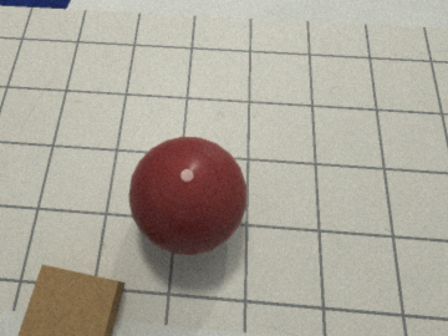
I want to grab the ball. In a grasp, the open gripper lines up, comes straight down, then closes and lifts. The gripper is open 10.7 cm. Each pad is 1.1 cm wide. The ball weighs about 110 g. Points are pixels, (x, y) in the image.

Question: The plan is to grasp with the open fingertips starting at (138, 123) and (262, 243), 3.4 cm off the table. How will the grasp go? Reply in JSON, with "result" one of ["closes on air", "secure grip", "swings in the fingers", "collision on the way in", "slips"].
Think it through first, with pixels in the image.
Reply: Way in: clear.
The fingers overlap it by 3.5 cm from their tips.
Width at the pads: 6.8 cm
Once gripped, the pads press on it about 10° from head-on.
Weight: about 110 g
Center of mass: (187, 195), 1.1 cm horizontally from the middle of where it's gripped
The pads can hold that.
Answer: {"result": "secure grip"}
